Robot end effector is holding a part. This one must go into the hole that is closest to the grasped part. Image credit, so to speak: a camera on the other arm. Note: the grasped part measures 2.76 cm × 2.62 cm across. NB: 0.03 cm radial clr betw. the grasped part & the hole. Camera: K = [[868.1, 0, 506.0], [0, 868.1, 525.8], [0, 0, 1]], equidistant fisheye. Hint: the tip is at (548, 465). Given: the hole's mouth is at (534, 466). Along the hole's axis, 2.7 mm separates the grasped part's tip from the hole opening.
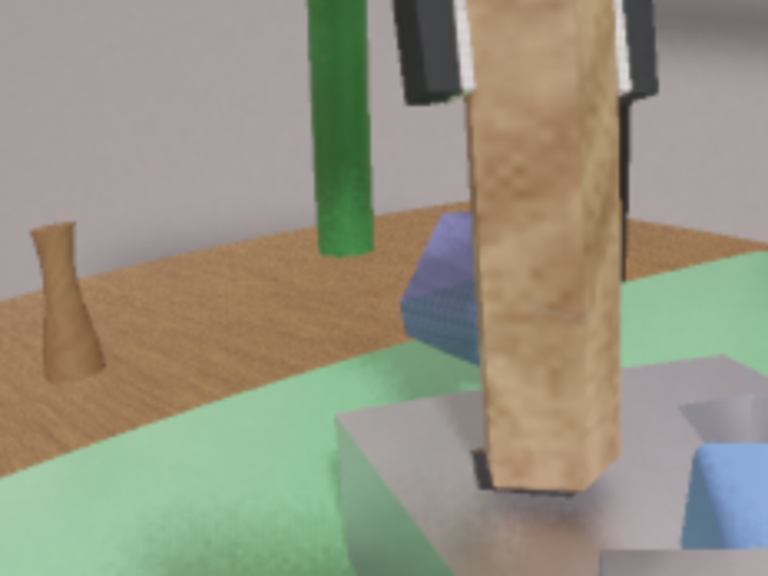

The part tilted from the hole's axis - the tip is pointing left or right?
Right
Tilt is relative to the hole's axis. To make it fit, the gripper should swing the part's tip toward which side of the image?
Left
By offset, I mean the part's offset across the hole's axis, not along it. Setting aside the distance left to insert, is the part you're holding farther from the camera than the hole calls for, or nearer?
Nearer
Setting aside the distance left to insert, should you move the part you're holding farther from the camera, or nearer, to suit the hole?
Farther
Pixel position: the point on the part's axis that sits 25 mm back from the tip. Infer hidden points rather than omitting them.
(544, 343)
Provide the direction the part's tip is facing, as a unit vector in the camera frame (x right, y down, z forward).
[0.05, 0.88, 0.47]
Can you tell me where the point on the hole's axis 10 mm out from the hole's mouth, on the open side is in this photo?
(535, 420)
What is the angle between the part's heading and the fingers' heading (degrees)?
10
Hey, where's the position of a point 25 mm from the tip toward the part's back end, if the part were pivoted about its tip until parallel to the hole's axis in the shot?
(550, 343)
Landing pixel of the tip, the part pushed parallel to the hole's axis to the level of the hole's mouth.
(548, 478)
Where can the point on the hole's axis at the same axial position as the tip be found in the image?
(534, 453)
